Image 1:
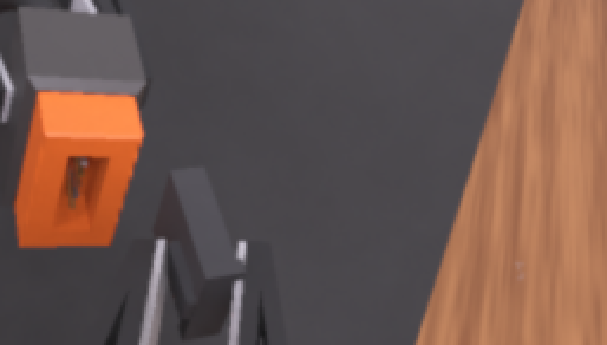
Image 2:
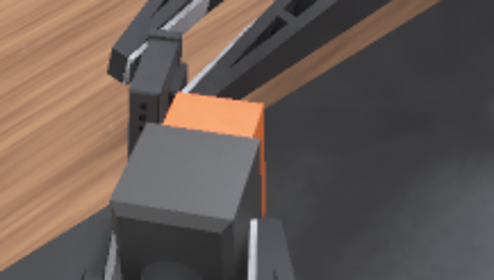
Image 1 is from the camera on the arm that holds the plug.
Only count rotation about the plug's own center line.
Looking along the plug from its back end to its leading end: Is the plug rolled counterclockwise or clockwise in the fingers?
Clockwise
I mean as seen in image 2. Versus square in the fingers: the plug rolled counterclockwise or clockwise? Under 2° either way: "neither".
Counterclockwise
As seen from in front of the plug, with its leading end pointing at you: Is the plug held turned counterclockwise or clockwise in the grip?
Counterclockwise
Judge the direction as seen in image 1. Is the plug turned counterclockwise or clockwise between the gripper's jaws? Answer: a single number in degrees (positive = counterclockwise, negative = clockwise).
-16
